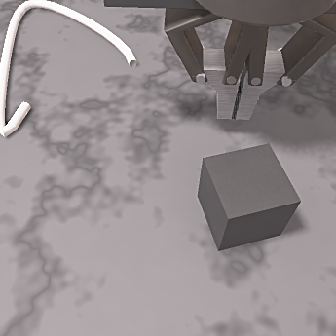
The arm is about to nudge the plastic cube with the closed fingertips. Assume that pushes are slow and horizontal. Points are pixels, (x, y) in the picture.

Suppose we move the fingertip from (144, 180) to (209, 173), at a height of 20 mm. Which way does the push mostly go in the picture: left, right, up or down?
right

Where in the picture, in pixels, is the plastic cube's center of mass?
(243, 198)

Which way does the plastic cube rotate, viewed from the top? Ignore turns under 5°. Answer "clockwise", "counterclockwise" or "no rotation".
clockwise
